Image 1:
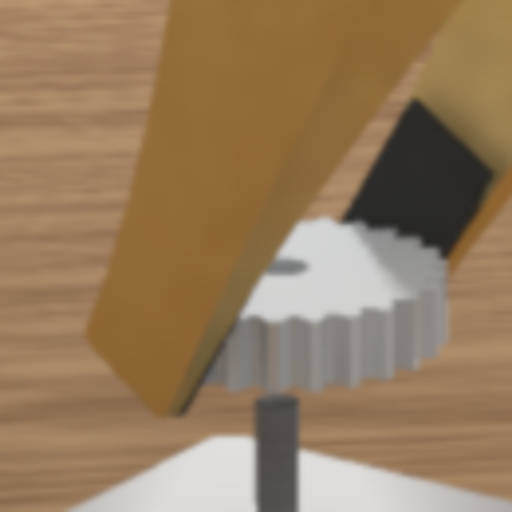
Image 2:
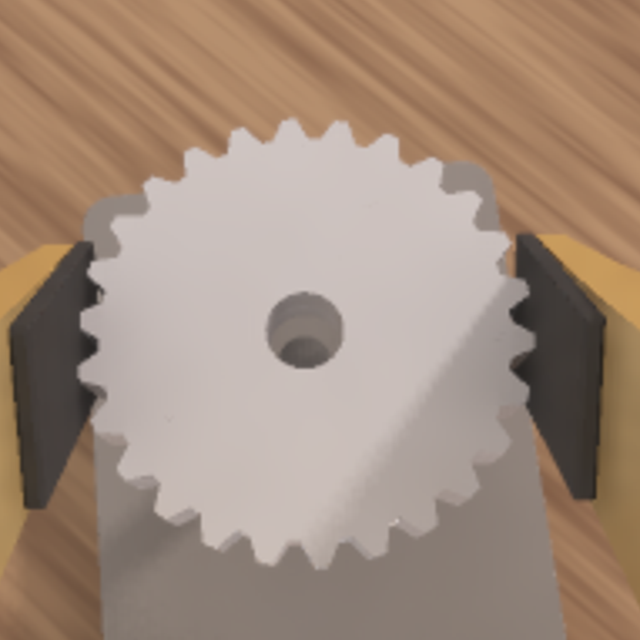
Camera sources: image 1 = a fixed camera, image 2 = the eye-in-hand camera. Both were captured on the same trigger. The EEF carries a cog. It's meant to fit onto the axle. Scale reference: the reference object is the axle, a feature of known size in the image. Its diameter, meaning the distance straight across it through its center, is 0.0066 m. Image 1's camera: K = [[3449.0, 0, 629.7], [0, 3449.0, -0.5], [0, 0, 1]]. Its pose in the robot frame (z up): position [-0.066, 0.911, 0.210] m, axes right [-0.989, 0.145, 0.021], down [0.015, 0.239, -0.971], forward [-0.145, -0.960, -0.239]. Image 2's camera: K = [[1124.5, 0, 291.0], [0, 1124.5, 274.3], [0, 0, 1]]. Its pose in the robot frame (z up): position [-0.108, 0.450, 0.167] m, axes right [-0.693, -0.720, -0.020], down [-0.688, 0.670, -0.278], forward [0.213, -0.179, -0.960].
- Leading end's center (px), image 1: (281, 335)
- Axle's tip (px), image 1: (276, 401)
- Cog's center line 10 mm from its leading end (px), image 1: (281, 270)
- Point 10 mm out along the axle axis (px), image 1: (276, 336)
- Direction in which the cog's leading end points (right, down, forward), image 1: [-0.02, 0.97, 0.24]
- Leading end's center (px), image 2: (305, 351)
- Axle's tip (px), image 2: (304, 362)
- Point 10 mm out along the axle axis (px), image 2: (304, 344)
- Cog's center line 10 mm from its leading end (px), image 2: (304, 331)
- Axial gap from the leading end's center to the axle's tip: 10 mm
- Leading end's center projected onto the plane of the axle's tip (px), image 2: (305, 368)
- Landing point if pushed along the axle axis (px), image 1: (281, 402)
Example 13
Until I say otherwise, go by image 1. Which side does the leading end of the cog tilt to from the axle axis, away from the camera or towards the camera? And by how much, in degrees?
0°
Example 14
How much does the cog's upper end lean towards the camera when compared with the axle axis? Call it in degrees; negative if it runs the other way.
0
